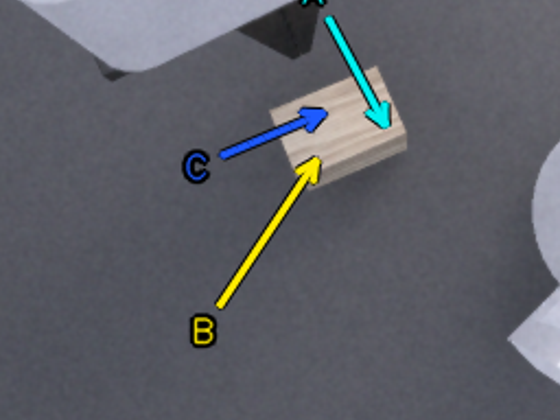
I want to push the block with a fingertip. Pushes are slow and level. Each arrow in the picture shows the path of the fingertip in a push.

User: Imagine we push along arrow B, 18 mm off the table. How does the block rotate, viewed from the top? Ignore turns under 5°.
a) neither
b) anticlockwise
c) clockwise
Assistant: a
